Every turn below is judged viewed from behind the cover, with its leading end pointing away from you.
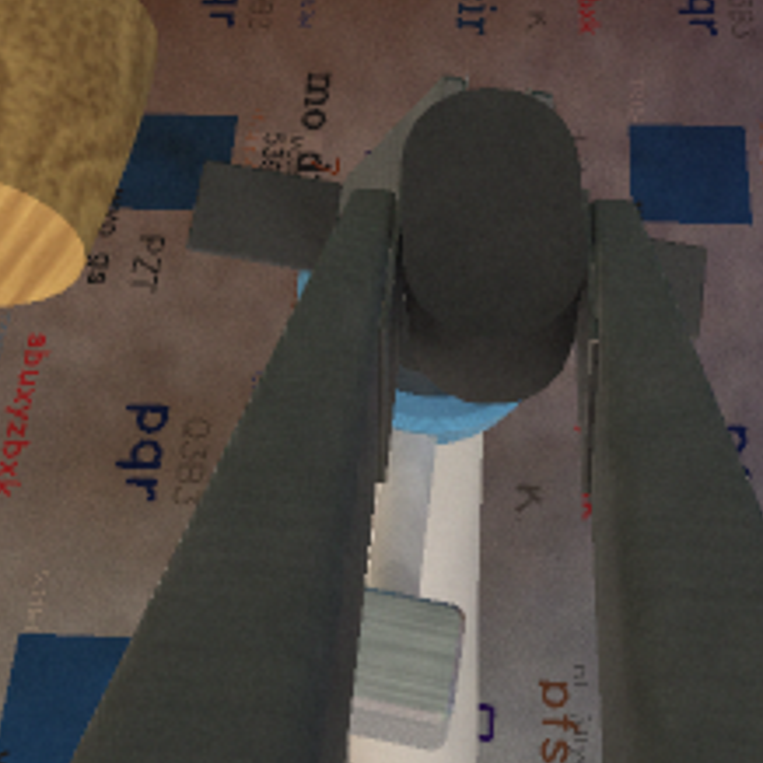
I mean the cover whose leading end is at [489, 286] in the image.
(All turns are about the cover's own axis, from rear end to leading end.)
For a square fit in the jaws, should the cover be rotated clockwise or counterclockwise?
Clockwise
